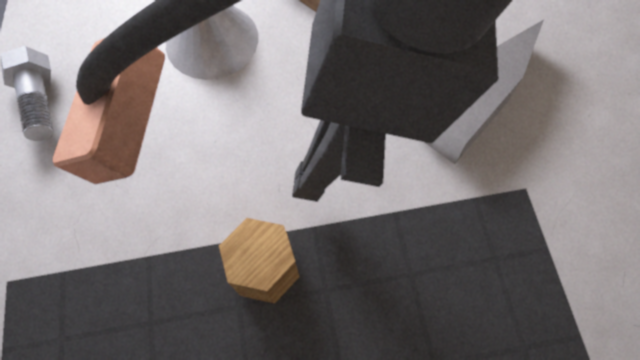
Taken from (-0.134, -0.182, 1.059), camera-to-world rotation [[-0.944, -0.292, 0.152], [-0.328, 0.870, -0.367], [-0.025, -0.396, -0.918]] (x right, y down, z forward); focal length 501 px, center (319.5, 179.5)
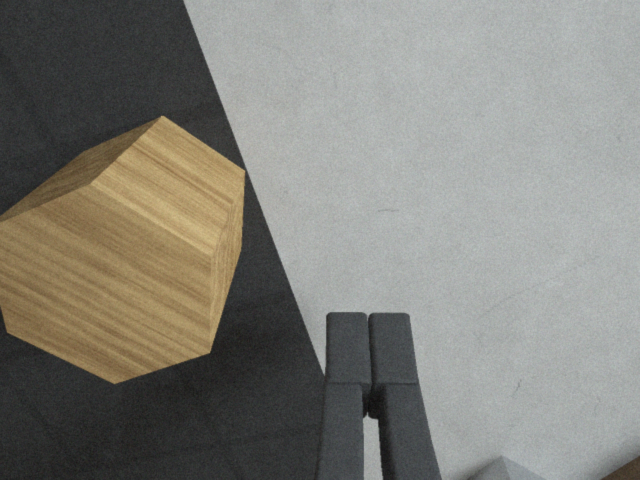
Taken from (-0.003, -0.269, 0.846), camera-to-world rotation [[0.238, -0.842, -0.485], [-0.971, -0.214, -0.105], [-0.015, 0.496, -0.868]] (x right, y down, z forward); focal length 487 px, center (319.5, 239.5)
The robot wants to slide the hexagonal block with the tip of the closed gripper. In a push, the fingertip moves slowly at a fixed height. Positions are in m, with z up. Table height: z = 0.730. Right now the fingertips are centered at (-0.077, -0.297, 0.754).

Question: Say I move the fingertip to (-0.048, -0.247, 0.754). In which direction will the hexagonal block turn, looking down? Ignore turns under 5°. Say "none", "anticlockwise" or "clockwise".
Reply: anticlockwise

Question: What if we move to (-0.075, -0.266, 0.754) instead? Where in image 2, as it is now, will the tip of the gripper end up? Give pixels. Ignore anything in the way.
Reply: (239, 302)

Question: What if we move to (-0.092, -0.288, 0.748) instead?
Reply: (317, 355)

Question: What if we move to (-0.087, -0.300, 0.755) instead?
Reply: (367, 369)
